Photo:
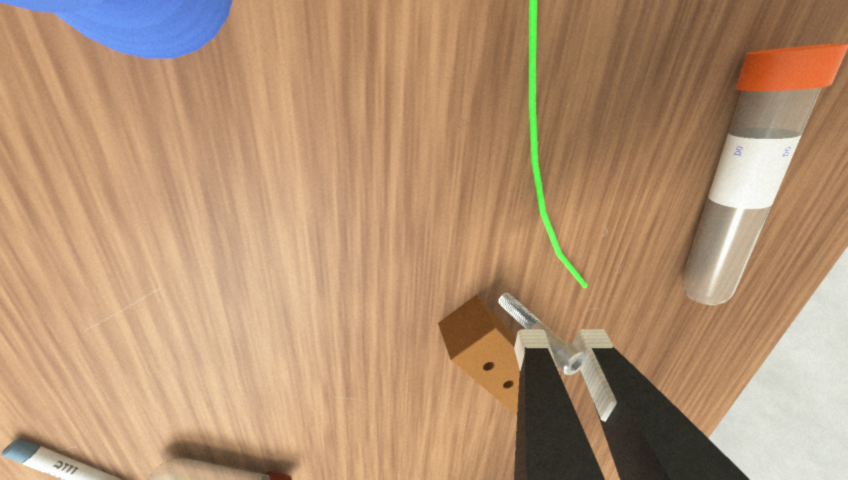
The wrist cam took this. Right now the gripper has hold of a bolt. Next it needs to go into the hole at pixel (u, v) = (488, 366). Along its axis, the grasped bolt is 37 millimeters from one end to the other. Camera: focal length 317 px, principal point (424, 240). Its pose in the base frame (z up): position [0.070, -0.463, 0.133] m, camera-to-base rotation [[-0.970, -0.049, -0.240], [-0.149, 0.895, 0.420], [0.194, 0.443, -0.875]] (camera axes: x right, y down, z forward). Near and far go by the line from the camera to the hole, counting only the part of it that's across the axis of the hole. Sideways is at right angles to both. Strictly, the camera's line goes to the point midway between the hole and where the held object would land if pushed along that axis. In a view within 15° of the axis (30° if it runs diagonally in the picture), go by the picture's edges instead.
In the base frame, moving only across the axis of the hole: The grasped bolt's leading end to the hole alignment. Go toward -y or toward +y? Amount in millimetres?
48 mm +y
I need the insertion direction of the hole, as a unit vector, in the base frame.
[0.00, 0.00, -1.00]
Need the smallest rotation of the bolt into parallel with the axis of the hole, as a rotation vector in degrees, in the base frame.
[-2, 13, 0]
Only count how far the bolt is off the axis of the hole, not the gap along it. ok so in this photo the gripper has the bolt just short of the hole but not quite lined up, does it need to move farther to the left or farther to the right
farther to the left
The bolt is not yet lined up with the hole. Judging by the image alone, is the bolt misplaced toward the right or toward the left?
Toward the right
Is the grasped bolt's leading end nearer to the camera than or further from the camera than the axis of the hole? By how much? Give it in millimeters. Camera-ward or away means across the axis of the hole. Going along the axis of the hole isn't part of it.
44 mm nearer
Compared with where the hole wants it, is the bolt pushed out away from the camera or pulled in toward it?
Pulled in
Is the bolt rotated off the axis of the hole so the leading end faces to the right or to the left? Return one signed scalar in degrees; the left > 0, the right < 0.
11
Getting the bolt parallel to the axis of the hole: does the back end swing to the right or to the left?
Left
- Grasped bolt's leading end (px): (504, 298)
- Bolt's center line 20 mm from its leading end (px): (538, 329)
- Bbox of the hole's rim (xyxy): [482, 361, 494, 370]
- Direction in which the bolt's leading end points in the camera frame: [-0.41, -0.41, 0.82]
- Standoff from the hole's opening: 8 mm
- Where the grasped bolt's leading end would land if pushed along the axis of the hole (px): (496, 287)
